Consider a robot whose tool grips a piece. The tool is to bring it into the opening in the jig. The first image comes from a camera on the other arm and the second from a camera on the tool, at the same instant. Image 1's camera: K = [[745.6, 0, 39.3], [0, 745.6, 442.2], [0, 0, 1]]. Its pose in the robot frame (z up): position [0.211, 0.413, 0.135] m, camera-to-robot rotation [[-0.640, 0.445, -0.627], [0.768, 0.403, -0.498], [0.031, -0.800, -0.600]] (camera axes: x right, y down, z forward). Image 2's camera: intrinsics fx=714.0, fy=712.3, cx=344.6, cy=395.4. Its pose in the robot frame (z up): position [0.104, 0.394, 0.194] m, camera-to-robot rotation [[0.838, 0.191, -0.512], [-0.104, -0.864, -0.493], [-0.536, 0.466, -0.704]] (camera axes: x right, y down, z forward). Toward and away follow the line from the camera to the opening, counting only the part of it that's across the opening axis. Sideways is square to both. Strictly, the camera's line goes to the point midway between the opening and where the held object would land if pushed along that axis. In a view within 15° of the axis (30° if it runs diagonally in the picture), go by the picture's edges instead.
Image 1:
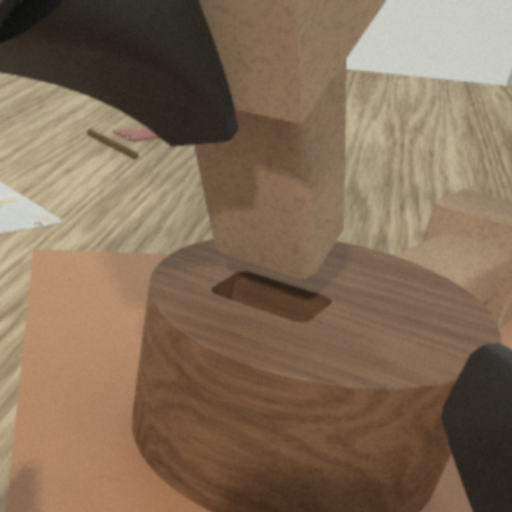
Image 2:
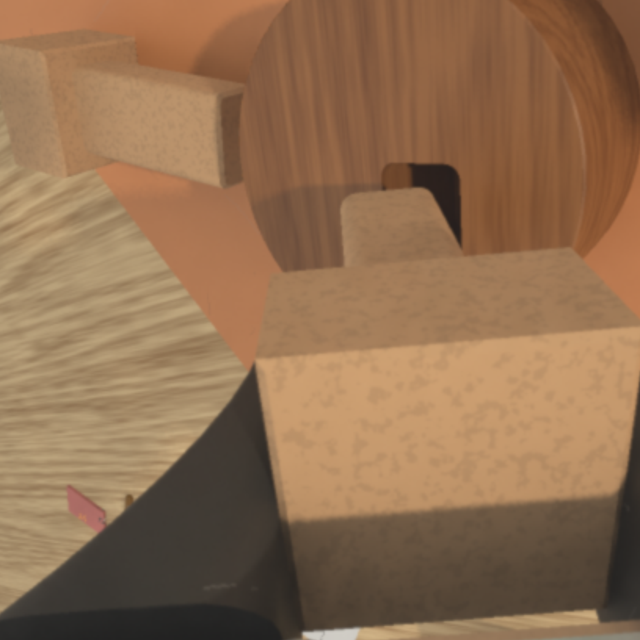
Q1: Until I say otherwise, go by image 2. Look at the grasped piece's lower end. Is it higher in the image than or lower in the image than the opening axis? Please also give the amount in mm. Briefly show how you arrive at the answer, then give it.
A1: Leading end at (389, 253), opening at (421, 225)
Gap along the axis ≈ 15.6 mm
Pushed straight in, it lands at (422, 232)
Its miss has a component of 5.9 px toward the bottom of the picture
Scale that way ≈ 4.25 px/mm
Offset = 5.9 / 4.25 = 1.4 mm
Answer: 1.4 mm lower

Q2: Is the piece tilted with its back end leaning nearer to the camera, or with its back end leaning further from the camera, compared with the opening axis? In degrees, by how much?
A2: 30° nearer

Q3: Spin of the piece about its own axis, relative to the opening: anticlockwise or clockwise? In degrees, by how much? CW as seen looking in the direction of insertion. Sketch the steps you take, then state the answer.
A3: Across its leading end, its midline runs from (349, 256) to (429, 249)
Matched to the opening, that would run from (349, 257) to (429, 248)
So it's rolled about 1° clockwise
Answer: 1° clockwise

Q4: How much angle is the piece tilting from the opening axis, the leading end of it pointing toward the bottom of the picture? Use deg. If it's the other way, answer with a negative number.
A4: -18

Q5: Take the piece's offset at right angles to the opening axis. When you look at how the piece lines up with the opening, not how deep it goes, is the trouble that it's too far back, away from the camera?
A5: Yes

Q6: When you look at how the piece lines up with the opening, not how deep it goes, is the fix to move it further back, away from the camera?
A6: No

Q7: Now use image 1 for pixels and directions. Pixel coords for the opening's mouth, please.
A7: (270, 295)

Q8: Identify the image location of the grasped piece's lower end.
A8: (278, 238)

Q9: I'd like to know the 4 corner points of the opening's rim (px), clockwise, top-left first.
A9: (206, 291), (241, 269), (336, 299), (304, 325)

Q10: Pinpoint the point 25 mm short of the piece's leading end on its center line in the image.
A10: (271, 169)

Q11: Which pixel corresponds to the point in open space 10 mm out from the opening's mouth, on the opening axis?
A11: (279, 260)

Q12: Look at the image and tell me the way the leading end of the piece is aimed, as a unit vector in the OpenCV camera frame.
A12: [0.33, 0.41, 0.85]

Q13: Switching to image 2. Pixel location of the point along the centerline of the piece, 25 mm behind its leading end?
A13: (400, 294)

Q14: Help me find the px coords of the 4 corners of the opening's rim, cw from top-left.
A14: (379, 162), (460, 164), (462, 286), (388, 277)

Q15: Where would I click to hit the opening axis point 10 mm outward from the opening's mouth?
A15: (401, 238)

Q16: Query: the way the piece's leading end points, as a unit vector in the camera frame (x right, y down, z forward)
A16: [-0.03, -0.49, 0.87]

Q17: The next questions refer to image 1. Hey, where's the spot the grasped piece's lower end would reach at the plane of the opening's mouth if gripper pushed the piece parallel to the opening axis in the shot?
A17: (265, 293)
